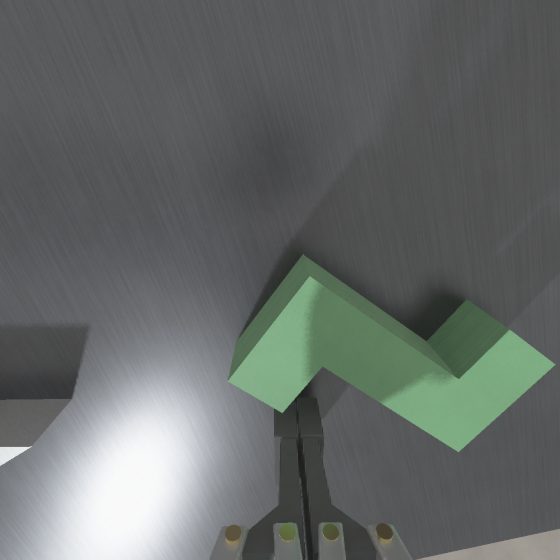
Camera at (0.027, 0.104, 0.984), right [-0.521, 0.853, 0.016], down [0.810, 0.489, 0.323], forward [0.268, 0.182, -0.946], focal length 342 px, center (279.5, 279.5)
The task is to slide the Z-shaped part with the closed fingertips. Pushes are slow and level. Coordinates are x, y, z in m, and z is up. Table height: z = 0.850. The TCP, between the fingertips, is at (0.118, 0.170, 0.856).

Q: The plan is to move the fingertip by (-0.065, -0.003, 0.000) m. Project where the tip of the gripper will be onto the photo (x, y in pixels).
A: (373, 305)

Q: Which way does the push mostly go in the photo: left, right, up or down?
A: up

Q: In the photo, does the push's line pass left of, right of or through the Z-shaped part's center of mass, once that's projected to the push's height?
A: Left of it

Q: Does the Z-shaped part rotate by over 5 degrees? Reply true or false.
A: true
